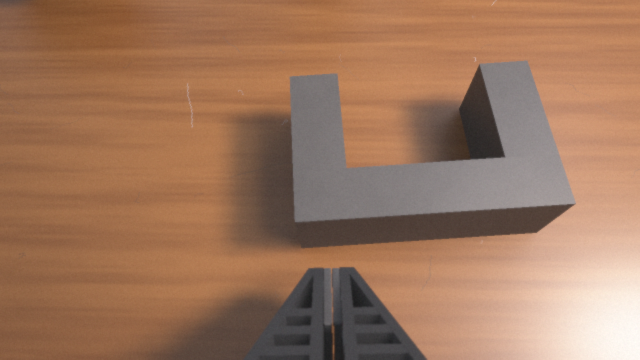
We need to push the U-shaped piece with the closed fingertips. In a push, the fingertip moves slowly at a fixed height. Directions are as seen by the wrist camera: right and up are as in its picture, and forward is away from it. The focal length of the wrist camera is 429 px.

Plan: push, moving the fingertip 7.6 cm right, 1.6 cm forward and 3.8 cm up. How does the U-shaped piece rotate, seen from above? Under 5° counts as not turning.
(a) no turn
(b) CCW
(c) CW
b
